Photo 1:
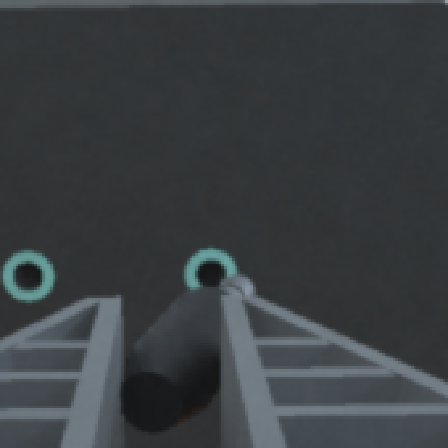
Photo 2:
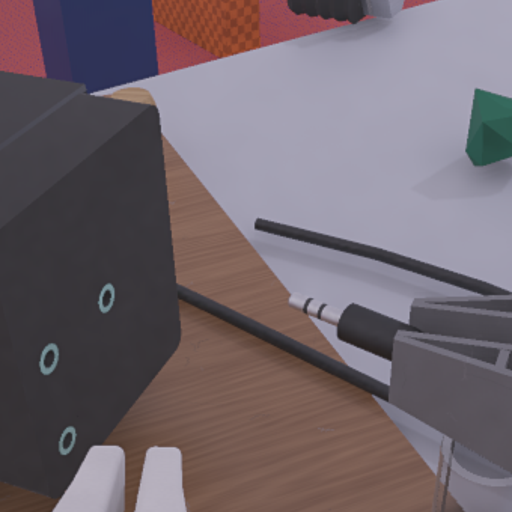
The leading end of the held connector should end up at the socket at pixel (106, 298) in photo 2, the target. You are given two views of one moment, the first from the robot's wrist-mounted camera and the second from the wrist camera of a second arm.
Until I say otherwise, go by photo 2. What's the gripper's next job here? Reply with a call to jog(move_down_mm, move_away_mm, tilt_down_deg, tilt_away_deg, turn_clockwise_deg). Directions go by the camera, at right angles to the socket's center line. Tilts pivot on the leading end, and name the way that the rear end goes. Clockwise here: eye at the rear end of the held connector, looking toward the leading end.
jog(9.0, 5.2, -9, 11, 0)
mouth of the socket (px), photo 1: (211, 274)
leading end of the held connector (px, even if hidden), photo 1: (238, 289)
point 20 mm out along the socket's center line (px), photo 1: (215, 317)
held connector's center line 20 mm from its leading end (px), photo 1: (193, 347)
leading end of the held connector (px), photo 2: (291, 298)
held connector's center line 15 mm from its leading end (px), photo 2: (351, 323)
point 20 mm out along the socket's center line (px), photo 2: (184, 316)
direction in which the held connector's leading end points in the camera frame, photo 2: [-0.80, -0.38, 0.46]
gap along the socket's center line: 45 mm
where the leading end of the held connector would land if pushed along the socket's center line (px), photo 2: (103, 256)
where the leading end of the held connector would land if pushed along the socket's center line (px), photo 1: (222, 197)
